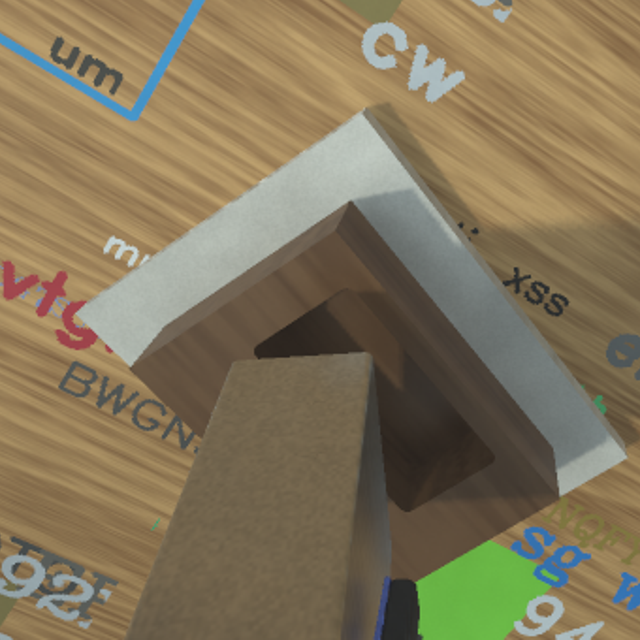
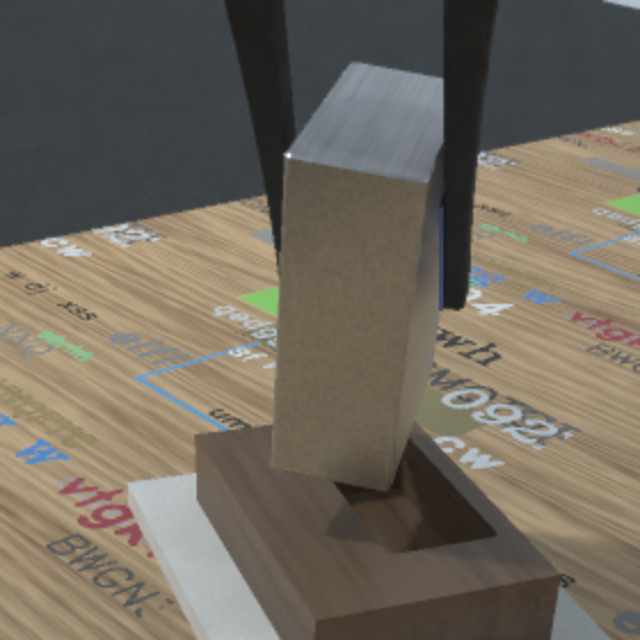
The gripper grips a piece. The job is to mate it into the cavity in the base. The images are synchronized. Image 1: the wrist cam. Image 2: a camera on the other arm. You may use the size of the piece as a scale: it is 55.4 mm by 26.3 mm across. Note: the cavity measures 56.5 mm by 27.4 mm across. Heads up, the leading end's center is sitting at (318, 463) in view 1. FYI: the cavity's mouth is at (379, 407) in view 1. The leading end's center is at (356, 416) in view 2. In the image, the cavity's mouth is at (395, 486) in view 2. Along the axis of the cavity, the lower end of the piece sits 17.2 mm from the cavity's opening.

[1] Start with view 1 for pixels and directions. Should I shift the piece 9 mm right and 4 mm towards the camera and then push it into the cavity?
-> Not yet. Tilt the piece's tail end 5° left and 4° towards the camera, pivoting on its leading end. Roll it 34° counterclockwise, as seen from its tail end. Then make that move, and push it straight in.
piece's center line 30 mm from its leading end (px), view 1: (293, 597)
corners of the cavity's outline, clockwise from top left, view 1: (249, 350), (349, 284), (498, 459), (405, 514)
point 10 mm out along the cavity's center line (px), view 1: (372, 435)
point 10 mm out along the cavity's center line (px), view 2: (398, 448)
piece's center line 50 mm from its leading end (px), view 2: (377, 202)
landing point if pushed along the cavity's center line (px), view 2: (353, 483)
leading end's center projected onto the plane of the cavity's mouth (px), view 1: (334, 412)
